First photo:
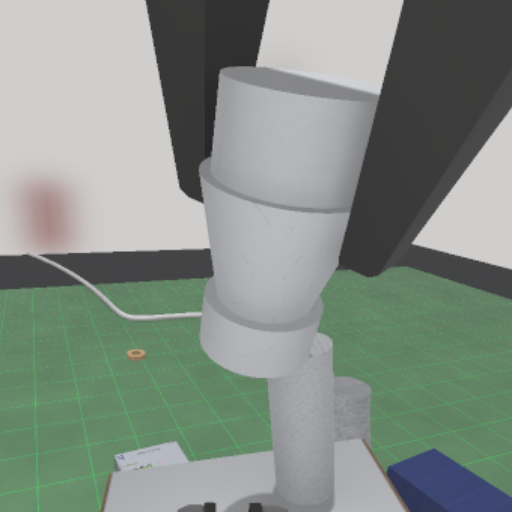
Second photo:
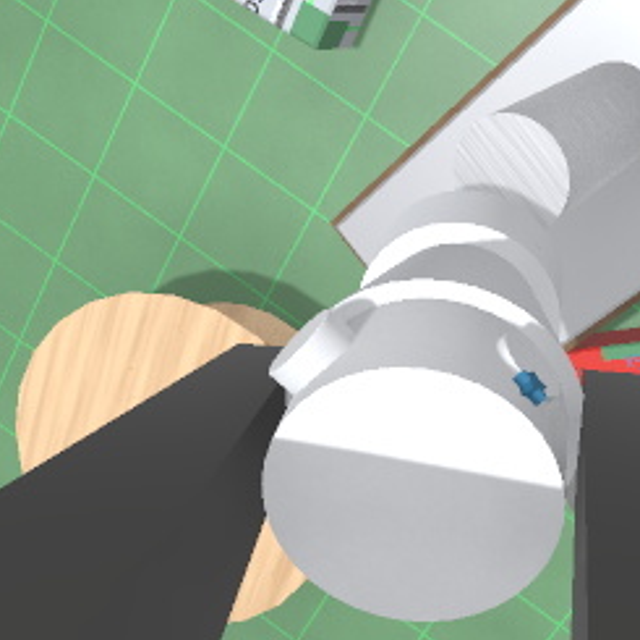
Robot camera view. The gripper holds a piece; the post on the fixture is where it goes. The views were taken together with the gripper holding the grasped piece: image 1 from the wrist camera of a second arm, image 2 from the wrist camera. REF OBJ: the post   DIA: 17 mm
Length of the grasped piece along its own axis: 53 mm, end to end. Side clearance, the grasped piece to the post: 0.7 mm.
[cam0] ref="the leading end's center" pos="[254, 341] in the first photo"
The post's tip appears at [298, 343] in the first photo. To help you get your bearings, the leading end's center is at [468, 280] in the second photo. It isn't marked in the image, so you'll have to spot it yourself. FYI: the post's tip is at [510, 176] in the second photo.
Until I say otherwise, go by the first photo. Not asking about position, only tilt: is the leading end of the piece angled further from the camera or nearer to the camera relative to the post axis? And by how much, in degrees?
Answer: Further, 13.3°
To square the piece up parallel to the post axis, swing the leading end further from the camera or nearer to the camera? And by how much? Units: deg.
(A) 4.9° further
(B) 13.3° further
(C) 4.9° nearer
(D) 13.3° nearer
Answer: D
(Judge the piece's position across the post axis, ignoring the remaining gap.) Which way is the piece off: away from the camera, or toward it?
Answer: toward
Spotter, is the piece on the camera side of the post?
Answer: Yes
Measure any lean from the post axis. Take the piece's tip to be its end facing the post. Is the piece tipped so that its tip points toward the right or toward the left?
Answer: Its tip points toward the left.
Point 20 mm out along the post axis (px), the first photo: [294, 266]
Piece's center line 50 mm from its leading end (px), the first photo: [304, 100]
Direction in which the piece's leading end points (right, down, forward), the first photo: [-0.10, 0.78, 0.62]
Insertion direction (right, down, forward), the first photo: [0.12, 0.91, 0.41]
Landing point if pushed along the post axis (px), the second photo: [485, 267]
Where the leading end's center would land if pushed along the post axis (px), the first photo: [256, 362]
